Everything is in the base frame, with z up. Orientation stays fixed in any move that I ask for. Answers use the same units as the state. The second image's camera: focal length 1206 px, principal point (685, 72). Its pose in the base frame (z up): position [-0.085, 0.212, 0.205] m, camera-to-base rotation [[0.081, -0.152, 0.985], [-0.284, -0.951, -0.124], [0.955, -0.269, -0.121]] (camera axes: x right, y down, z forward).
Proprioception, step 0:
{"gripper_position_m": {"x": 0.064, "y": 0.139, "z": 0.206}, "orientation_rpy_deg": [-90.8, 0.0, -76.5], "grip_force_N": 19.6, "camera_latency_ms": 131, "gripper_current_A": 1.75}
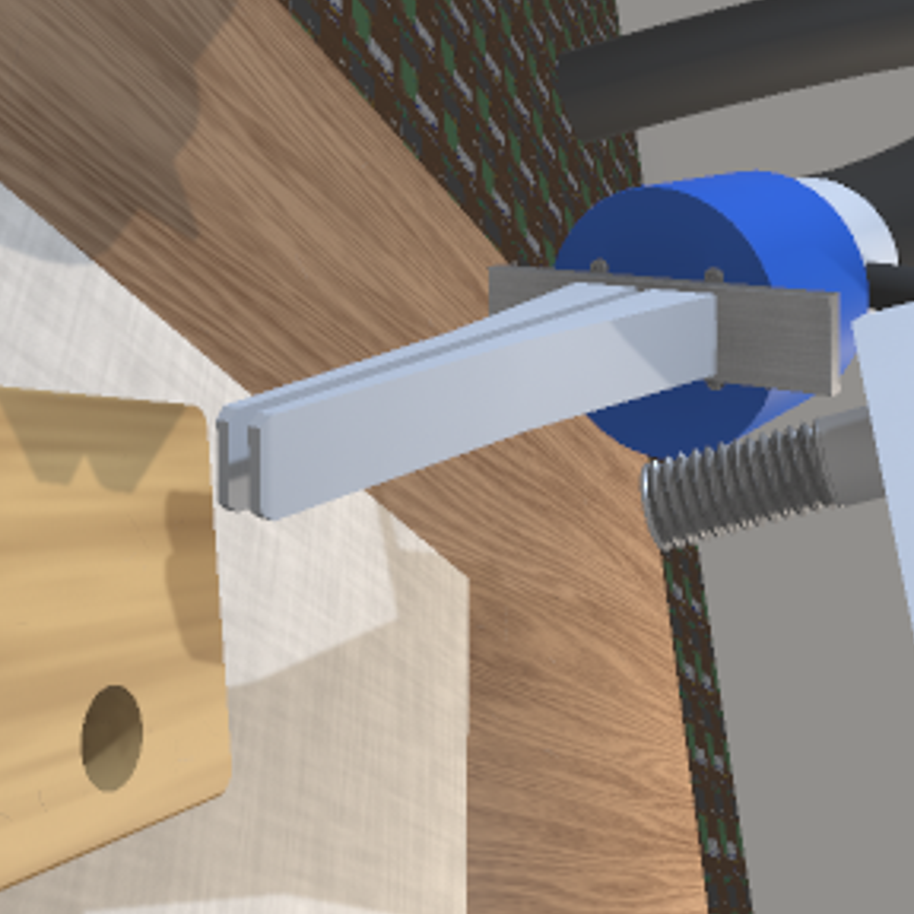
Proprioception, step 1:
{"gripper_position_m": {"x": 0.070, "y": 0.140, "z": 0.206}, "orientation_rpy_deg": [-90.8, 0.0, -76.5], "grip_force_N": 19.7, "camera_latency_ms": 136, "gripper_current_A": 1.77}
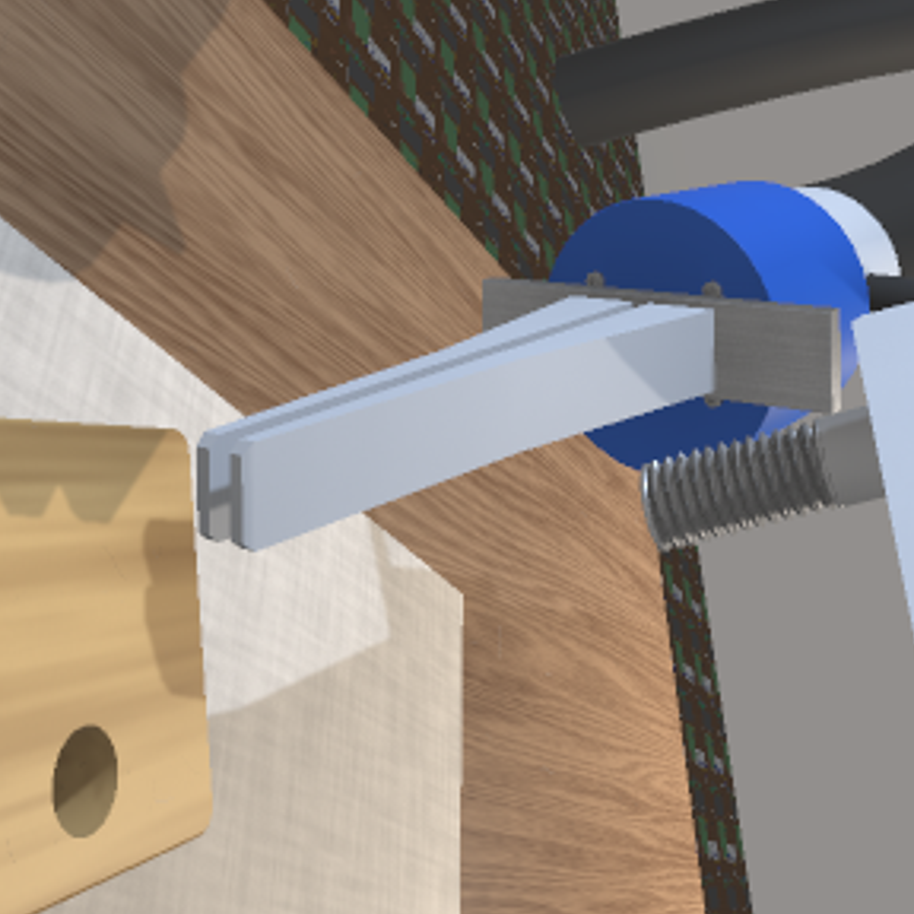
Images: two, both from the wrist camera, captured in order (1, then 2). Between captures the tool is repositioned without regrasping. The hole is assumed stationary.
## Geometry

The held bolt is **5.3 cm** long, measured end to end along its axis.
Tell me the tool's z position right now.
0.206
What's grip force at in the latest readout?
19.7 N
